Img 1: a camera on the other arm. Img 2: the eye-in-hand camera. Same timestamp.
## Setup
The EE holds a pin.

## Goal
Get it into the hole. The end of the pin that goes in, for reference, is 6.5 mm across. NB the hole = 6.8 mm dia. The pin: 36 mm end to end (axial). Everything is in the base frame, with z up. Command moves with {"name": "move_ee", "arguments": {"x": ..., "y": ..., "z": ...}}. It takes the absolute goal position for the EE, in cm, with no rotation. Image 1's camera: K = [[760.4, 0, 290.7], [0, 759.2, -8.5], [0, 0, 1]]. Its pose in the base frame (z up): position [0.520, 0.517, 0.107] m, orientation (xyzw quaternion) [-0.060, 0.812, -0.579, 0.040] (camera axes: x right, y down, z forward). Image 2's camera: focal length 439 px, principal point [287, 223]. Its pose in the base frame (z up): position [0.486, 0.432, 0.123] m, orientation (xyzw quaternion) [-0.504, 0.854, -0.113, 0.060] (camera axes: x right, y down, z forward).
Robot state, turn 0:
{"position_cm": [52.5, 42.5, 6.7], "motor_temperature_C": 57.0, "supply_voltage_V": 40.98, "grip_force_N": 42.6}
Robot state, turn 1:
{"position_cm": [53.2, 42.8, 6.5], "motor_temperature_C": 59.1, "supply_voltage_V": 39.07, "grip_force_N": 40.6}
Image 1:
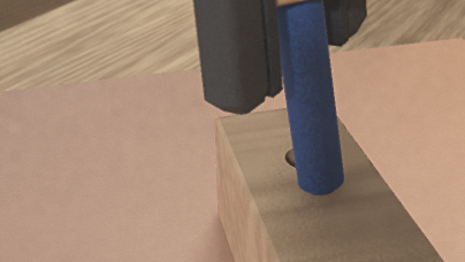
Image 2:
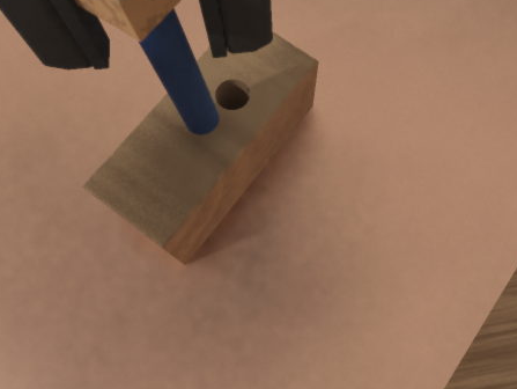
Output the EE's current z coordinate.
6.5
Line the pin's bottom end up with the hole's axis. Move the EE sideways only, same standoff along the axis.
{"name": "move_ee", "arguments": {"x": 53.5, "y": 42.0, "z": 6.5}}
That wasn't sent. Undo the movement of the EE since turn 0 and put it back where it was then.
{"name": "move_ee", "arguments": {"x": 52.5, "y": 42.5, "z": 6.7}}
